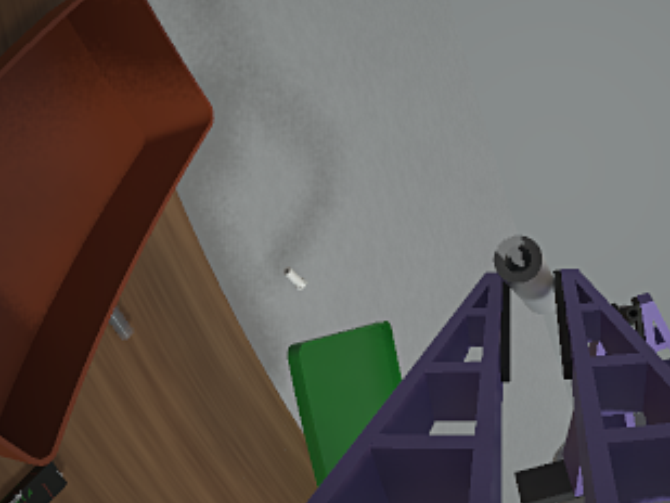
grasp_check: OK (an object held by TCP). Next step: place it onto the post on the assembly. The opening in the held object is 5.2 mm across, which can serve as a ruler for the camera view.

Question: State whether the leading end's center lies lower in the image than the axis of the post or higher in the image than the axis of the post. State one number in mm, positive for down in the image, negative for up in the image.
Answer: -4

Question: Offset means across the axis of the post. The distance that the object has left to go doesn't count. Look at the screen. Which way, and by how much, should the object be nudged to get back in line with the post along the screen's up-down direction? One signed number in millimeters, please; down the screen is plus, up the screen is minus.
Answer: +4 mm

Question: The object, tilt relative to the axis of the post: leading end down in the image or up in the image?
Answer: down

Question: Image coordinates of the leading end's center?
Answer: [542, 297]

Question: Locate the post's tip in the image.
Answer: [633, 313]

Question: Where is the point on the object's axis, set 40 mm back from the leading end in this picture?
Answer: [521, 265]

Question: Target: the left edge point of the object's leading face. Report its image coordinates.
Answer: [525, 297]

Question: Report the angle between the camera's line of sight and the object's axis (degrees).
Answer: 11 deg

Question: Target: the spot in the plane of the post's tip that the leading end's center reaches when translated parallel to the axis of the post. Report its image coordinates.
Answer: [542, 299]

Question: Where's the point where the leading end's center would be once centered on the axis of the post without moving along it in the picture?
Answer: [637, 311]

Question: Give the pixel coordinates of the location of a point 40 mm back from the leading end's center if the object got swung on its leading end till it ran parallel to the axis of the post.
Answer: [545, 279]

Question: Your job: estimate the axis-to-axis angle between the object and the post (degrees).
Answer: 8 deg
